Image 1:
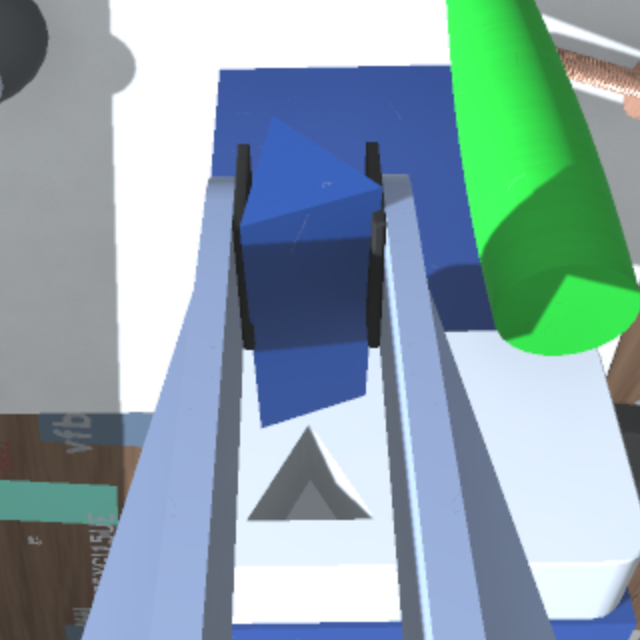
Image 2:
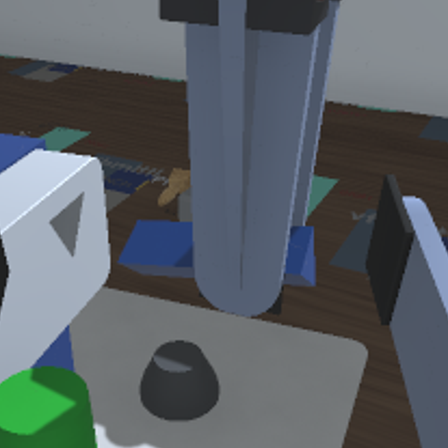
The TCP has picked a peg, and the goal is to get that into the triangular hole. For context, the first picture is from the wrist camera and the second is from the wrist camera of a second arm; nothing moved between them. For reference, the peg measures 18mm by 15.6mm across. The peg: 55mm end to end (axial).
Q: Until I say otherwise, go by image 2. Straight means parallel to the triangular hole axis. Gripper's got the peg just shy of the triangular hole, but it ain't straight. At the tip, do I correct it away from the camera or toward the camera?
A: Toward
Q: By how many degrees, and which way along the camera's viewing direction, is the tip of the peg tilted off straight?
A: 4.4° away from the camera
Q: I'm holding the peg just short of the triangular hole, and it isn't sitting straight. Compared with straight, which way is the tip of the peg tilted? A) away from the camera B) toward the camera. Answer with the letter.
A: A
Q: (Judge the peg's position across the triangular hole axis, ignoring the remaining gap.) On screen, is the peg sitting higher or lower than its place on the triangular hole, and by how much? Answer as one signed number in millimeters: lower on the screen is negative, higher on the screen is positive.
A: -5 mm
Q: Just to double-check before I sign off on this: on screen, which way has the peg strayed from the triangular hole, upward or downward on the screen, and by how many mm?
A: Downward, 5 mm
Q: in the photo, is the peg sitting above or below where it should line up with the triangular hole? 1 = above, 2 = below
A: 2
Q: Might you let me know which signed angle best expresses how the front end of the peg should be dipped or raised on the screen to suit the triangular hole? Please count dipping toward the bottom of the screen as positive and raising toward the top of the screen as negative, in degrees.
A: -6.4°
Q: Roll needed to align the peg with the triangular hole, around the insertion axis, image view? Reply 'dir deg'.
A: cw 18.2
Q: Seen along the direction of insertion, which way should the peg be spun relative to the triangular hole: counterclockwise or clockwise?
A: It should be spun clockwise.
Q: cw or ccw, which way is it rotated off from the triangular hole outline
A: ccw
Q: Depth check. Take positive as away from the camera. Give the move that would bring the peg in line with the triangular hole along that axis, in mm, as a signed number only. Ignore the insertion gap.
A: -4
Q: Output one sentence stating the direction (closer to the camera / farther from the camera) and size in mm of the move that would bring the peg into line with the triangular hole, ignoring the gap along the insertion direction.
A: Move it 4 mm closer to the camera.
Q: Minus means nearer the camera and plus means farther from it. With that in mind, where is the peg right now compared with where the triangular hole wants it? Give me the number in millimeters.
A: +4 mm
